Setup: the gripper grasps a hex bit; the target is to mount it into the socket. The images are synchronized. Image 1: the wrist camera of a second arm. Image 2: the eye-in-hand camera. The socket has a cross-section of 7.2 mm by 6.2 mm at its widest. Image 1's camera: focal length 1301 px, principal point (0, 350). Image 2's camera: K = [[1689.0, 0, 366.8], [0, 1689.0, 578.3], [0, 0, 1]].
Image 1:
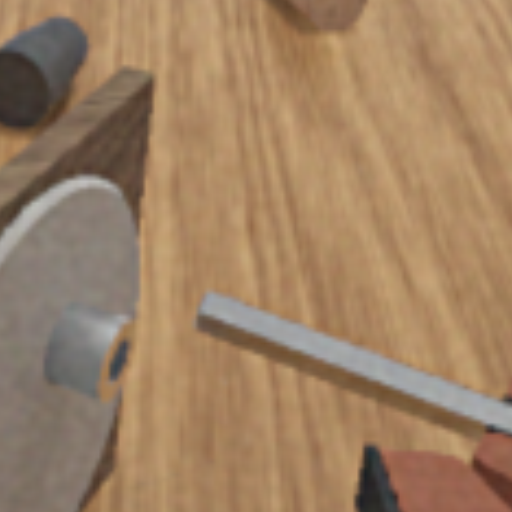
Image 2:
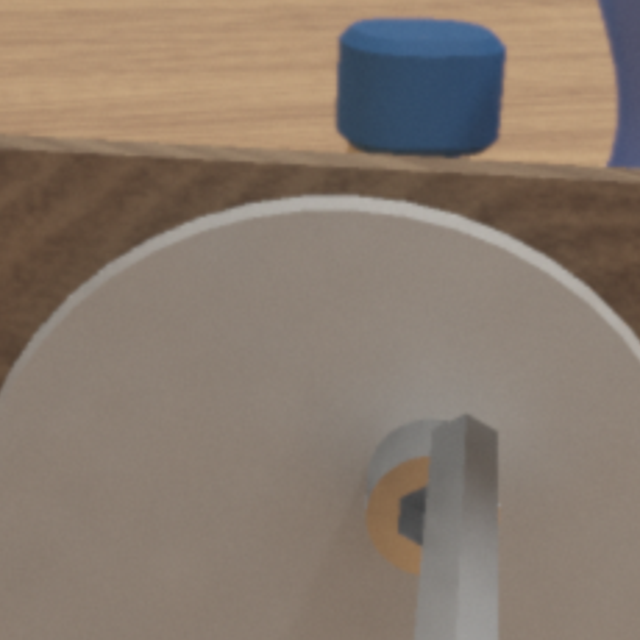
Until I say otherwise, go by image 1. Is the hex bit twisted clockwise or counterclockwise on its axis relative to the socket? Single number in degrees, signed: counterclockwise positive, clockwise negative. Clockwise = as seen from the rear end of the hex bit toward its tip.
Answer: 2
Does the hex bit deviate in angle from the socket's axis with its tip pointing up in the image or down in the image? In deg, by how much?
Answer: 3° up
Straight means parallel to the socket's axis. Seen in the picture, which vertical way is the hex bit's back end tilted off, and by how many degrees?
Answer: Down, 3°
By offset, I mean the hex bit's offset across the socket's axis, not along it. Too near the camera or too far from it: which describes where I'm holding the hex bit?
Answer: Too near the camera.
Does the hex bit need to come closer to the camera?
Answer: No.
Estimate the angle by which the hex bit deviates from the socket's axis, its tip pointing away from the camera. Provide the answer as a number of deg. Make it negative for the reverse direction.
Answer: 1
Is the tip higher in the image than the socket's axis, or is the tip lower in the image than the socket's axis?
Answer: higher
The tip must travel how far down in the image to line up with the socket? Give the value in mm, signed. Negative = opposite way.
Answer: 10
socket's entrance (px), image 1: (118, 361)
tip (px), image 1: (203, 309)
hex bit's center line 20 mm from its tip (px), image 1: (347, 365)
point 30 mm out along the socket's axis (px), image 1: (326, 435)
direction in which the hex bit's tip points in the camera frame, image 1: [-0.84, -0.36, 0.41]
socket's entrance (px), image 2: (432, 517)
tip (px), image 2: (464, 446)
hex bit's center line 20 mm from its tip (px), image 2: (459, 563)
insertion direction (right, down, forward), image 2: [0.02, -0.47, 0.88]
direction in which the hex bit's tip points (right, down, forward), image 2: [0.07, -0.49, 0.87]
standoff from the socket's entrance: 10 mm
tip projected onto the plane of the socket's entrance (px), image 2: (460, 398)
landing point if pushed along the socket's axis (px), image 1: (131, 285)
